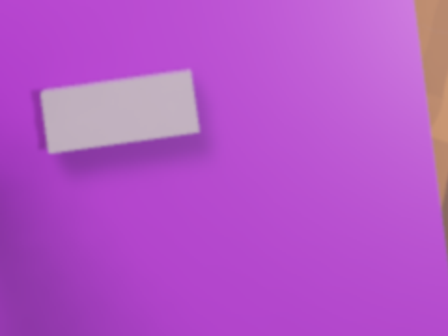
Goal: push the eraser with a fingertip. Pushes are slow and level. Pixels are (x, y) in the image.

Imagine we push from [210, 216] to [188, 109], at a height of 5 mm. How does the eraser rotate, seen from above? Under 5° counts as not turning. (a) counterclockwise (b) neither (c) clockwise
a
